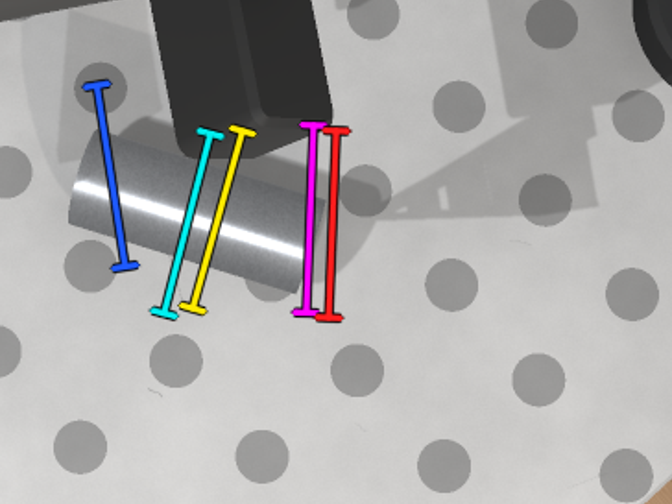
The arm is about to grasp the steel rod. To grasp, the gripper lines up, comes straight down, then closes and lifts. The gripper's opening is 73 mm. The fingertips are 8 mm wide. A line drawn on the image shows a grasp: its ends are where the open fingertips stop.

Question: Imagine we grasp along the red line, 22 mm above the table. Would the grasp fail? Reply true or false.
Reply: true
